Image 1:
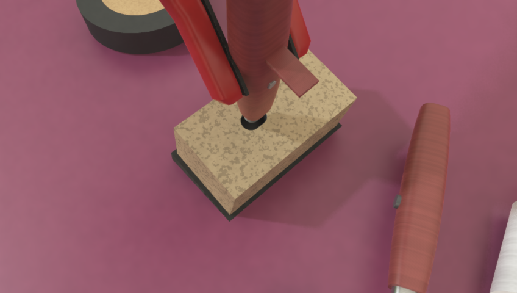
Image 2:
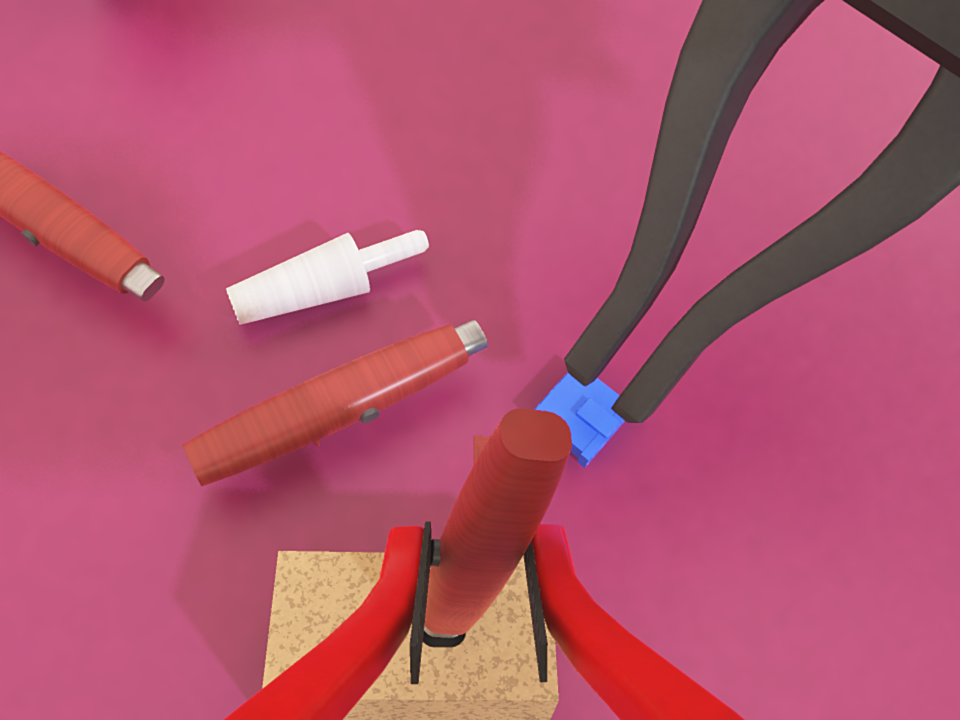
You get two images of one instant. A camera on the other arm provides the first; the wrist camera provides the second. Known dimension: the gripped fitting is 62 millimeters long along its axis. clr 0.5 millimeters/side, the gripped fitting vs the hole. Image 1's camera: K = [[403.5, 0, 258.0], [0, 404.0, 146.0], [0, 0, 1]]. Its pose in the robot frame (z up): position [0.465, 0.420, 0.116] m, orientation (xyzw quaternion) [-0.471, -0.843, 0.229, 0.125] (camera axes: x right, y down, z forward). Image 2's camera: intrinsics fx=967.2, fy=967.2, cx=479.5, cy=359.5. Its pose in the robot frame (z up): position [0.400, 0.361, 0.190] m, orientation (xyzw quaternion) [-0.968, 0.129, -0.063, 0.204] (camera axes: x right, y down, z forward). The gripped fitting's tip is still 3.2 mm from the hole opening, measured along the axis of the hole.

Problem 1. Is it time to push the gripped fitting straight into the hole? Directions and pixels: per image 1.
Not yet. Swing the gripped fitting's tail end 5° right and 7° away from the camera, pivoting on its tip. Then push it straight in.
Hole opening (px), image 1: (253, 118)
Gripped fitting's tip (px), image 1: (255, 112)
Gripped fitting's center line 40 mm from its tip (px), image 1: (258, 31)
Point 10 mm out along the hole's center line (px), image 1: (258, 101)
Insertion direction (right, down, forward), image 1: [-0.13, 0.36, 0.92]
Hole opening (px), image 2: (442, 631)
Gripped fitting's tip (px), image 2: (442, 625)
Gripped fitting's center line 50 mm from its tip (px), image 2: (512, 482)
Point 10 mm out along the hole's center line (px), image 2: (444, 608)
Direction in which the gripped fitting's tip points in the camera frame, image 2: [-0.21, 0.57, 0.79]
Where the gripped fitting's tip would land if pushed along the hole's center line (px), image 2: (441, 631)
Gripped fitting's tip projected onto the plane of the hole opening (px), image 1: (253, 117)
